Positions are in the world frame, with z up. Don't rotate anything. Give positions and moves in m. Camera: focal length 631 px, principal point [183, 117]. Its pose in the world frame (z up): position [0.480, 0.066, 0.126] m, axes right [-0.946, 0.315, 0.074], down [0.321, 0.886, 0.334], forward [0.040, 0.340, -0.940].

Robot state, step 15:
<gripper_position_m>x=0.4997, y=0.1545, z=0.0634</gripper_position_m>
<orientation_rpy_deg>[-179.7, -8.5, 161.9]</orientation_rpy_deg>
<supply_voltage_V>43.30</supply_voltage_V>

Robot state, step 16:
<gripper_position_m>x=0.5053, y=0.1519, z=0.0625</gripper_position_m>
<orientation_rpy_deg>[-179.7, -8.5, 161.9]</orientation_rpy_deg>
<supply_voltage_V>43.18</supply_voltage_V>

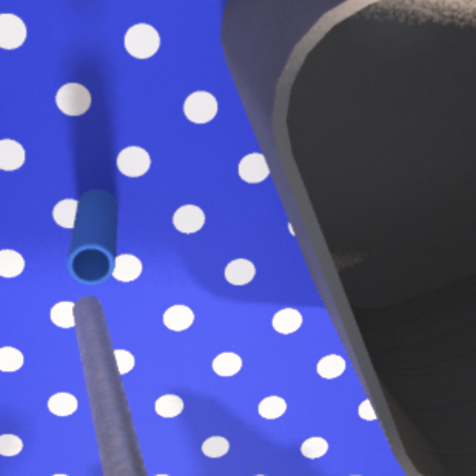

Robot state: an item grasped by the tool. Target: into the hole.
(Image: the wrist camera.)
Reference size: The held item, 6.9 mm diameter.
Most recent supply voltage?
43.18 V
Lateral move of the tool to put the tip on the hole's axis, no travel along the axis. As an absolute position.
x=0.5046, y=0.1501, z=0.0625
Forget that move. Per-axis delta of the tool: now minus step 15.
x=0.0056, y=-0.0026, z=-0.0009
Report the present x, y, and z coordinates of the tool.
x=0.5053, y=0.1519, z=0.0625
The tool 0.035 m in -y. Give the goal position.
x=0.5053, y=0.1169, z=0.0625
